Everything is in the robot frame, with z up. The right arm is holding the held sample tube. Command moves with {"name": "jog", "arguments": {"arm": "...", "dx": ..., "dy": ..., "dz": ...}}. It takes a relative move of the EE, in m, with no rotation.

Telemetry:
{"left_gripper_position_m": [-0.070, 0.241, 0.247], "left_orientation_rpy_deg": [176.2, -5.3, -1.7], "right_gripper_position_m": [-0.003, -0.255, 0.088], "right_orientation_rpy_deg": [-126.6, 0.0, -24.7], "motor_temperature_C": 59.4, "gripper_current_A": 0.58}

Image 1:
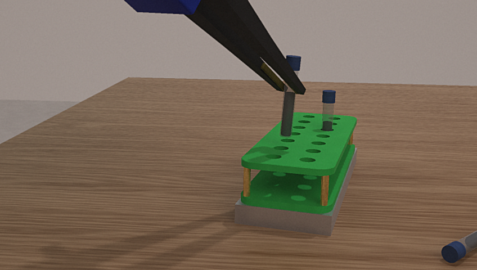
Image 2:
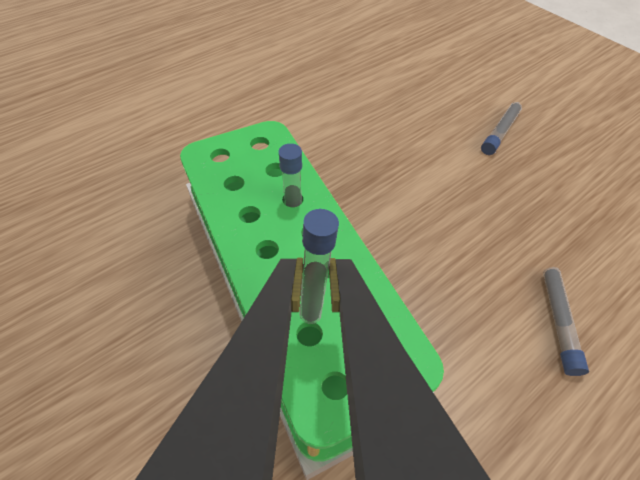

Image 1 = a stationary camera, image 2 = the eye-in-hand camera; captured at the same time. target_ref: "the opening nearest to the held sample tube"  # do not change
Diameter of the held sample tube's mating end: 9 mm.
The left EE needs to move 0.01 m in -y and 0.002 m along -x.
{"name": "jog", "arguments": {"arm": "left", "dx": -0.002, "dy": -0.010, "dz": 0.000}}
